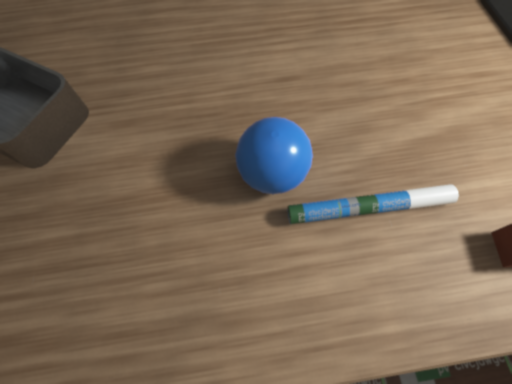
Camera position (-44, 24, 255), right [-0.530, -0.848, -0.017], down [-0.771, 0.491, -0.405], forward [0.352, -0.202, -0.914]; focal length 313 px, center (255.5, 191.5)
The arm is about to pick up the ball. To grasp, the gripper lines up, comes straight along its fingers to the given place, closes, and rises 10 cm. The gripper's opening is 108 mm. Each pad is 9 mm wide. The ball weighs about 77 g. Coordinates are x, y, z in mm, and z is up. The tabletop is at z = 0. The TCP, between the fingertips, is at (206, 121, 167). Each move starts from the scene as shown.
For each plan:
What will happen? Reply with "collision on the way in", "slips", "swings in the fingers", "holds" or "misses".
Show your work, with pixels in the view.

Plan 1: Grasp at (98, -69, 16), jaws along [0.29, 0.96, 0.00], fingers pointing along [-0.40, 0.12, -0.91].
Open fingertips: (206, 142) and (320, 115)
Their height above the table: 16 mm
Way in: clear.
Between the pads: nothing. They close 6 mm to the side of it.
Answer: misses

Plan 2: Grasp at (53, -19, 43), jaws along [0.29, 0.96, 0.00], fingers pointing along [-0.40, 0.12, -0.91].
Open fingertips: (170, 195) and (309, 160)
Their height above the table: 43 mm
Way in: a finger hits the ball at (307, 147).
Answer: collision on the way in

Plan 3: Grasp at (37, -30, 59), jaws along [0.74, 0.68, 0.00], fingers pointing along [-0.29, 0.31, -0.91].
Open fingertips: (192, 161) and (342, 197)
Their height above the table: 59 mm
Way in: clear.
Between the pads: nothing. They close 10 mm to the side of it.
Answer: misses
